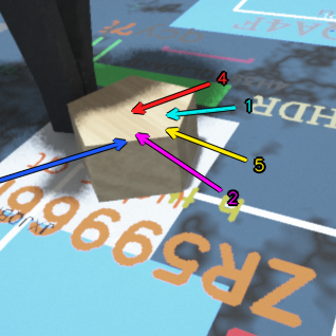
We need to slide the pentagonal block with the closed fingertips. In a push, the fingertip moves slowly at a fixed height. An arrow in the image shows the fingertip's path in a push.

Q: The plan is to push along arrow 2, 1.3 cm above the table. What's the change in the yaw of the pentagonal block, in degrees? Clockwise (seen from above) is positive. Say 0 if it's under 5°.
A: 0
